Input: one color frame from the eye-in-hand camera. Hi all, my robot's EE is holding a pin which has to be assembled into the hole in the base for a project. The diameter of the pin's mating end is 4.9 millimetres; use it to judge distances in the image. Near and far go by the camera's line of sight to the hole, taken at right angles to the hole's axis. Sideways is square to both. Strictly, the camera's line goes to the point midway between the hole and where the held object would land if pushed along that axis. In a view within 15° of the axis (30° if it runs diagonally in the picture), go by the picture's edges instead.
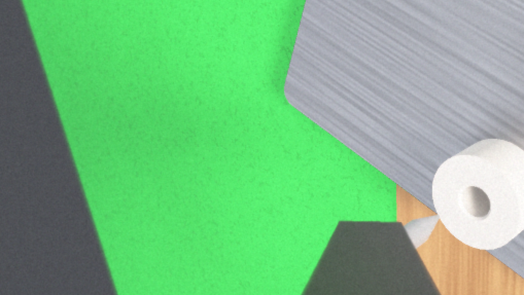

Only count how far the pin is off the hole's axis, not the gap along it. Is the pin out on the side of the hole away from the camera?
No
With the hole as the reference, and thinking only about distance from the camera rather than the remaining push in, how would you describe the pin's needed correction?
Further from the camera
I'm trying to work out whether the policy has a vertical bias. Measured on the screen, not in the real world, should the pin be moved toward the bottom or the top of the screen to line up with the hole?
Bottom
